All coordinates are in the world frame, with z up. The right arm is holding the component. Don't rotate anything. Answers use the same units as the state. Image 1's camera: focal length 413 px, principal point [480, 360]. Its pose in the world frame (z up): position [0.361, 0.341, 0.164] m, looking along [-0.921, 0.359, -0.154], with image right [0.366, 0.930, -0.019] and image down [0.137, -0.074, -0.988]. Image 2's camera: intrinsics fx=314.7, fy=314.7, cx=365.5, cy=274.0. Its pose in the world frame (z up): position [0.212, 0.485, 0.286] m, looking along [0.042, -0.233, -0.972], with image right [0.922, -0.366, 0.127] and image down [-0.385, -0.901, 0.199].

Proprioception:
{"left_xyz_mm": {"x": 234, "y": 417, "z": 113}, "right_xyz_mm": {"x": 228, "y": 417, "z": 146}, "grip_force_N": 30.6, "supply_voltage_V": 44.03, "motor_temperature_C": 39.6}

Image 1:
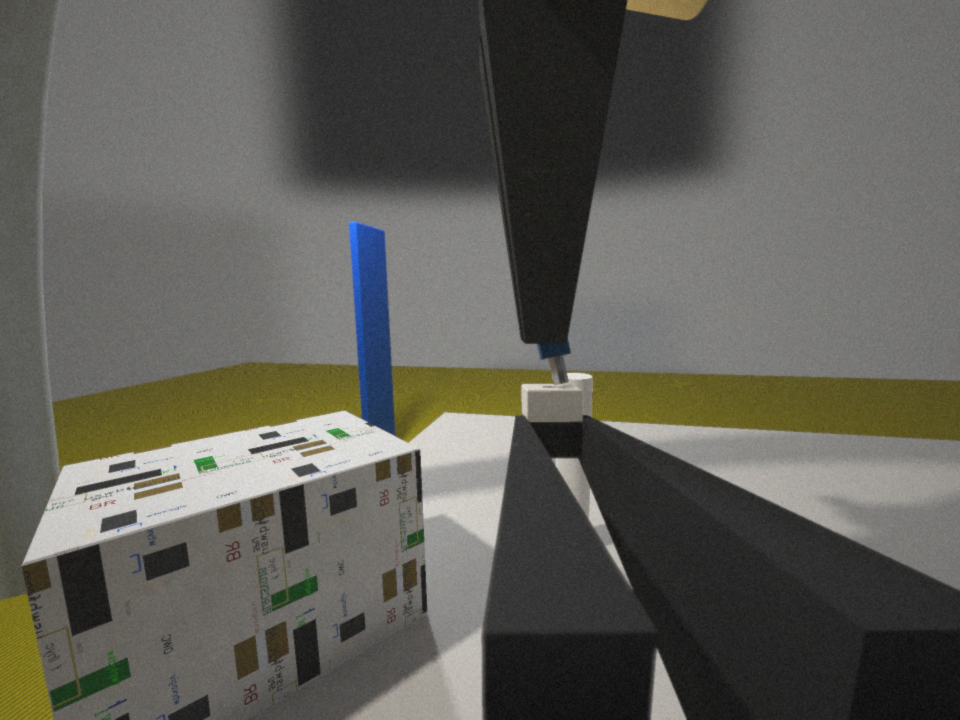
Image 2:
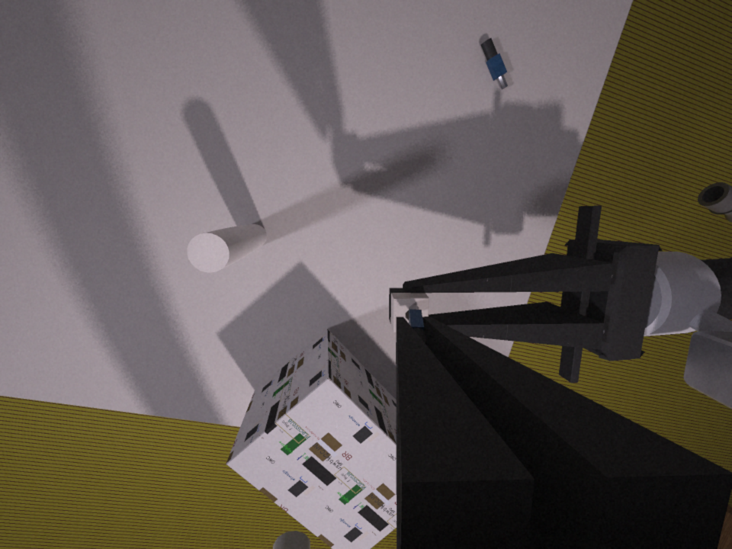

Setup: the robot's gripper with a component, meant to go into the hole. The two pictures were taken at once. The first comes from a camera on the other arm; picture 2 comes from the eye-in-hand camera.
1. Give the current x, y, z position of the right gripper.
{"x": 228, "y": 417, "z": 146}

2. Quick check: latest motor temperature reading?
39.6 C
